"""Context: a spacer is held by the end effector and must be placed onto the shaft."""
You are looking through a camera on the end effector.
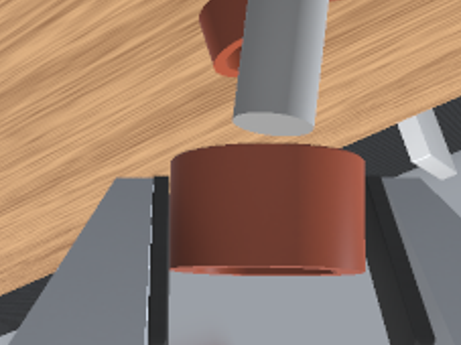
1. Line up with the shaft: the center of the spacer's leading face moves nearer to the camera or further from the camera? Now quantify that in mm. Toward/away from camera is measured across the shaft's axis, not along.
Nearer, 1.7 mm
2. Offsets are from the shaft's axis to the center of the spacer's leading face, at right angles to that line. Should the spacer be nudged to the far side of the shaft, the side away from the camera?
No
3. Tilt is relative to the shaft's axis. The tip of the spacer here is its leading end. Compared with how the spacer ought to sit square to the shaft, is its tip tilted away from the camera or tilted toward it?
Toward it
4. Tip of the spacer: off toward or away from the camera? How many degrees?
Toward, 2°
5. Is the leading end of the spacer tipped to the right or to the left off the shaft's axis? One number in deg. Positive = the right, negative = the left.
-6
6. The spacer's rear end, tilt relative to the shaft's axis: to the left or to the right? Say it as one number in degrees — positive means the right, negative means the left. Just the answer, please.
+6
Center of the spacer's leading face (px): [266, 162]
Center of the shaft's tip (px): [272, 124]
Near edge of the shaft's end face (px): [274, 113]
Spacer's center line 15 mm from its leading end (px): [265, 262]
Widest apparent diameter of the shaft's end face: 82 px
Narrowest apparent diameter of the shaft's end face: 22 px
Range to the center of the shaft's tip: 12.4 cm
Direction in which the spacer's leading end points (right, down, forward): [0.02, -0.99, 0.10]
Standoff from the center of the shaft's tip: 5.3 mm
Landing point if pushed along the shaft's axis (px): [270, 127]
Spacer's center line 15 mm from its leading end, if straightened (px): [254, 261]
